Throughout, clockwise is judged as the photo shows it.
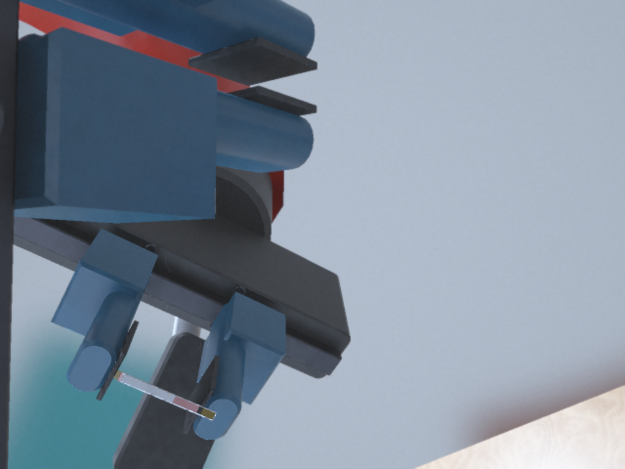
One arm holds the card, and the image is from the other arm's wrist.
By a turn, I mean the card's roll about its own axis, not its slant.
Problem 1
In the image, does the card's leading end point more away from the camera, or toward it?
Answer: Toward
